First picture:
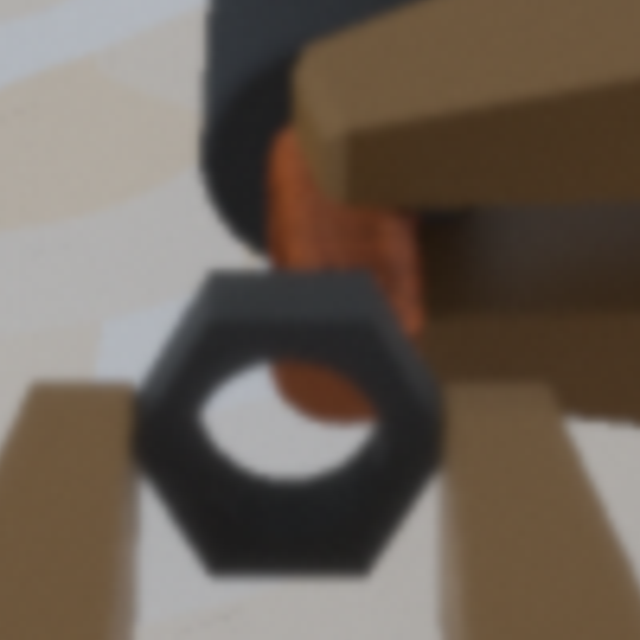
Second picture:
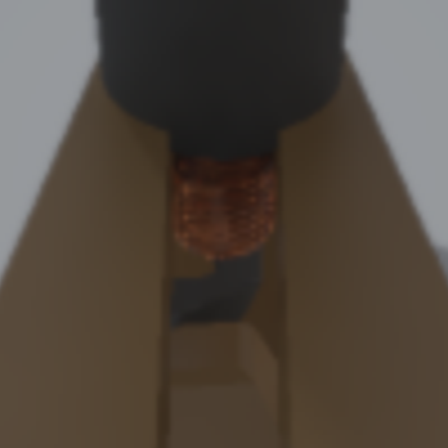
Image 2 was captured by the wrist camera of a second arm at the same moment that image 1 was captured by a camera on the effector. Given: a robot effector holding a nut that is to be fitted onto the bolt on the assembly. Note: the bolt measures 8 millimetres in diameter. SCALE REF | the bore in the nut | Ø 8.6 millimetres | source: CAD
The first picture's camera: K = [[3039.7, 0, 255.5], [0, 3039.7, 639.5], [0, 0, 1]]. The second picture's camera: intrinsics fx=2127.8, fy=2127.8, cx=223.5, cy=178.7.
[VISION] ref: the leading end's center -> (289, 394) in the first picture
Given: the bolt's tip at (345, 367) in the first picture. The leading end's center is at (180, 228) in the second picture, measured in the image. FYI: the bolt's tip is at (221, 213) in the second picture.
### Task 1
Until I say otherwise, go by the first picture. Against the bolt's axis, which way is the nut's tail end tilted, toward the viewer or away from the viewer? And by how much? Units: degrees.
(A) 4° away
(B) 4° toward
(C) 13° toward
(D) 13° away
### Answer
C
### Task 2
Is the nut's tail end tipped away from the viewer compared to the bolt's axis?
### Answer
No
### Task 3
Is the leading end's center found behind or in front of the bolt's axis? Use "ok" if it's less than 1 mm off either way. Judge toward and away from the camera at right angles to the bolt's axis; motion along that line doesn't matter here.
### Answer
In front
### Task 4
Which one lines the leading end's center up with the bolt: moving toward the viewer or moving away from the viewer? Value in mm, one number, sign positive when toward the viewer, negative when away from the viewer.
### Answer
-3
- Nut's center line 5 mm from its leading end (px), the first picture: (288, 435)
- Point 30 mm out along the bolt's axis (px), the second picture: (222, 394)
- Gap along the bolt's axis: 7 mm
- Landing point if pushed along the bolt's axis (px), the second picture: (178, 181)
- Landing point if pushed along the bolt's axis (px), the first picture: (290, 314)
